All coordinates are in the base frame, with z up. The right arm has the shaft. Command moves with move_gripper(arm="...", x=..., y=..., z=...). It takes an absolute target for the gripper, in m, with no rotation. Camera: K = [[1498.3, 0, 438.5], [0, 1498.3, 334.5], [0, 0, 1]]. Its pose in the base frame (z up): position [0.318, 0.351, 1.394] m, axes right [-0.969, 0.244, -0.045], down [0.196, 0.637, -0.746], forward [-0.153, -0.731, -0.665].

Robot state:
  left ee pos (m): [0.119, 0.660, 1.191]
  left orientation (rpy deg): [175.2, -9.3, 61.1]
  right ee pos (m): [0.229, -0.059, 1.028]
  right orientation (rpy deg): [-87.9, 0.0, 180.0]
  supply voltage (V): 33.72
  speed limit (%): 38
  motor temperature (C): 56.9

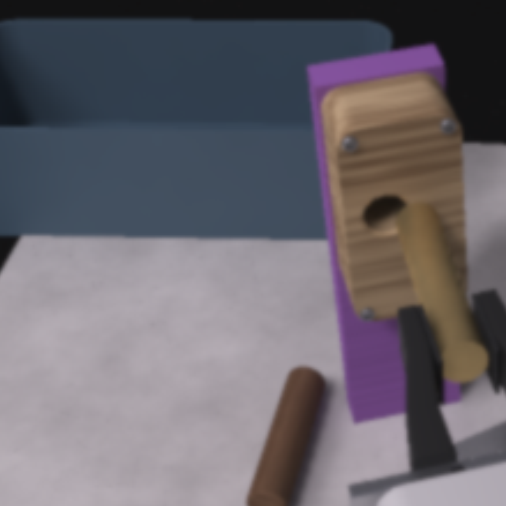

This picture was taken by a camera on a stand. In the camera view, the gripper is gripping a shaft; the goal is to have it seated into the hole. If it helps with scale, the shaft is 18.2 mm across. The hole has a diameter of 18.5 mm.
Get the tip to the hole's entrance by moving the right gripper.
move_gripper(arm="right", x=0.241, y=-0.060, z=1.033)
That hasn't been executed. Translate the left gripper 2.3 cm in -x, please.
move_gripper(arm="left", x=0.096, y=0.660, z=1.191)
